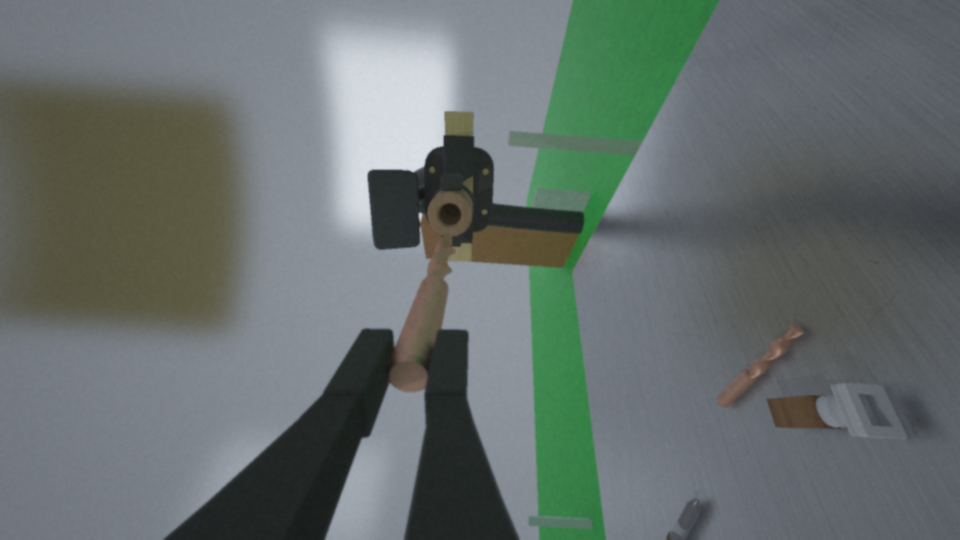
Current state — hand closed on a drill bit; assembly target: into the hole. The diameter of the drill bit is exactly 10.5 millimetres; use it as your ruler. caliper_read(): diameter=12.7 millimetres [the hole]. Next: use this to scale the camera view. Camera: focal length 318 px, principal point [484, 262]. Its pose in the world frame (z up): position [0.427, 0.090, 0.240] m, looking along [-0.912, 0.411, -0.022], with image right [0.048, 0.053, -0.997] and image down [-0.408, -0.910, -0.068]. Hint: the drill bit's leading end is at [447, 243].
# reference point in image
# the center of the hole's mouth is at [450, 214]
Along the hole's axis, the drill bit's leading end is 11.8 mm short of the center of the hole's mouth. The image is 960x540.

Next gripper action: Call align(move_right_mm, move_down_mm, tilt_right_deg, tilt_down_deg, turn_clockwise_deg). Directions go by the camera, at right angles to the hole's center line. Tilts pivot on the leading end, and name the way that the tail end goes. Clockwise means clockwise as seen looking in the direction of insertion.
align(0.9, -12.8, 0, 0, 0)

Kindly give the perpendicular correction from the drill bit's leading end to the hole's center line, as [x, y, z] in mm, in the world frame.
[8.9, 9.2, 0.0]

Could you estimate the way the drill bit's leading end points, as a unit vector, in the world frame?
[-0.72, 0.69, 0.03]
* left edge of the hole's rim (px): [438, 214]
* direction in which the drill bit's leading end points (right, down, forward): [-0.03, -0.34, 0.94]
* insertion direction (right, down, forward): [-0.03, -0.34, 0.94]
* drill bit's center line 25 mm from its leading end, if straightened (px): [443, 258]
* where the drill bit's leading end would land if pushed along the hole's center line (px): [449, 237]
